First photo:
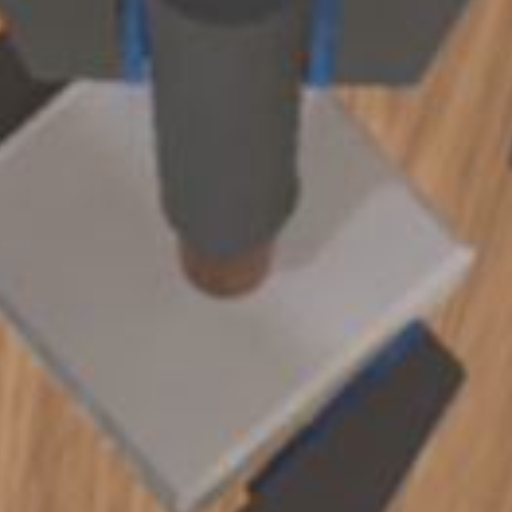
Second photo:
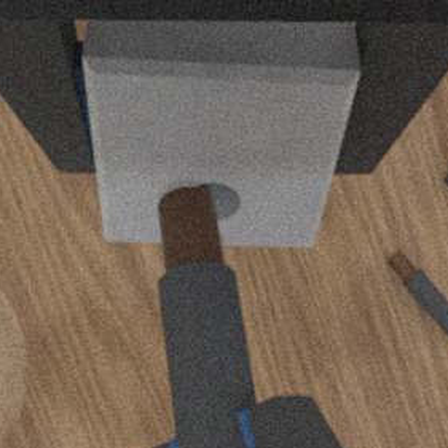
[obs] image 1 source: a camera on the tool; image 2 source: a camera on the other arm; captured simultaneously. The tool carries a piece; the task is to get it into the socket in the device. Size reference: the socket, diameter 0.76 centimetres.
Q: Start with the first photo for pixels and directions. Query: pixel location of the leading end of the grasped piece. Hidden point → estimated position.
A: (226, 256)
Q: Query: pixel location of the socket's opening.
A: (252, 186)
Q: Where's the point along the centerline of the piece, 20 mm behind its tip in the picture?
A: (226, 130)
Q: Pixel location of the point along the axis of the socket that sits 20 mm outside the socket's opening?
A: (257, 108)
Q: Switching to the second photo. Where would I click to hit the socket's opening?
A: (212, 202)
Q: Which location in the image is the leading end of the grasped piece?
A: (185, 203)
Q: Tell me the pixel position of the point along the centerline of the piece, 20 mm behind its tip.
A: (206, 350)
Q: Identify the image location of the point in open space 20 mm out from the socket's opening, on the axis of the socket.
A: (213, 328)
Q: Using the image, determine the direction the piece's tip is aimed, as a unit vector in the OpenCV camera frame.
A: [-0.14, -0.93, 0.35]
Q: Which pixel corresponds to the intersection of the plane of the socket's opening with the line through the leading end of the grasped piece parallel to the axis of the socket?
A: (186, 169)
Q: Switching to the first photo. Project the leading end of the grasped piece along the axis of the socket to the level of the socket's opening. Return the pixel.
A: (226, 272)
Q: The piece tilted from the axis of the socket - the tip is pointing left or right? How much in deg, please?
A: 0°
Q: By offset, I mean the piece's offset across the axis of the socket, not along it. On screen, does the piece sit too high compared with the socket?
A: No
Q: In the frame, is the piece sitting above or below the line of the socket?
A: Below
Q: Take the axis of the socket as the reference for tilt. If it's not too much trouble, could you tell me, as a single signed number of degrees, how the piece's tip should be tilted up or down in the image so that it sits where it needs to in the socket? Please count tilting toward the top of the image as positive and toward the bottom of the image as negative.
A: +10°
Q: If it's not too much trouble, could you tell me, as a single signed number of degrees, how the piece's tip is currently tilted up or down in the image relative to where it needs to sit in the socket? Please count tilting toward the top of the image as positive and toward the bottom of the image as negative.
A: -10°
